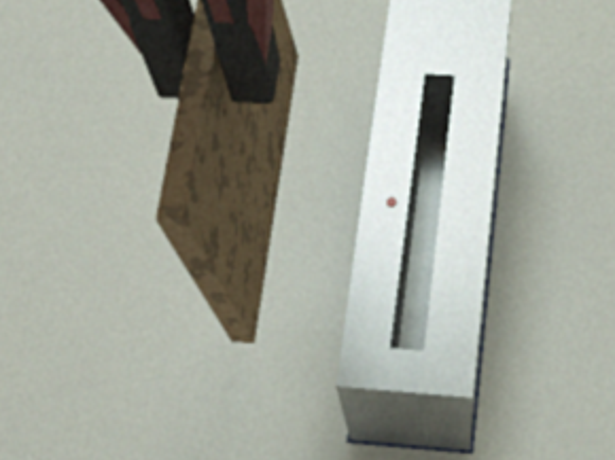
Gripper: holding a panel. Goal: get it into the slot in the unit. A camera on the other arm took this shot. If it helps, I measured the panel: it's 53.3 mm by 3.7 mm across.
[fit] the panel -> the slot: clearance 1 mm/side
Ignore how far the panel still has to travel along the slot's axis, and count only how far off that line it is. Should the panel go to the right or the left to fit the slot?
It should go to the right.
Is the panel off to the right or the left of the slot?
It's off to the left.
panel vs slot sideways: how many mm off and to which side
25.7 mm, left
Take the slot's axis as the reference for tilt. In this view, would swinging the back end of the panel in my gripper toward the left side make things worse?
Yes
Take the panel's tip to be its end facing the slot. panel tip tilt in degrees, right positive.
4
